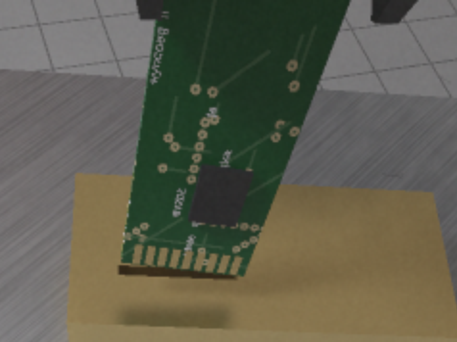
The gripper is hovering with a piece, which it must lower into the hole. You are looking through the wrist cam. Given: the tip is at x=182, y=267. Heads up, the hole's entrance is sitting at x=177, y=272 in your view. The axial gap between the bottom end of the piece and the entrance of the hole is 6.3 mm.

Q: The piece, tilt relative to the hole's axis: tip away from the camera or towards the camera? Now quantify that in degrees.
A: Towards, 11 degrees

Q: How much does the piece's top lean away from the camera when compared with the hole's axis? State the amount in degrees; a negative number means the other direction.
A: 11

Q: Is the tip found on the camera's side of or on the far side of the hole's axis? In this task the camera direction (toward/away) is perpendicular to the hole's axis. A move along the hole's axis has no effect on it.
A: Camera's side
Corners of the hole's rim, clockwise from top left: x=118, y=265, x=236, y=270, x=237, y=280, x=118, y=274
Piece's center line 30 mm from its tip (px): x=234, y=71
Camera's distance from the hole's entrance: 10.8 cm
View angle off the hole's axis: 38 degrees
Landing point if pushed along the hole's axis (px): x=178, y=290
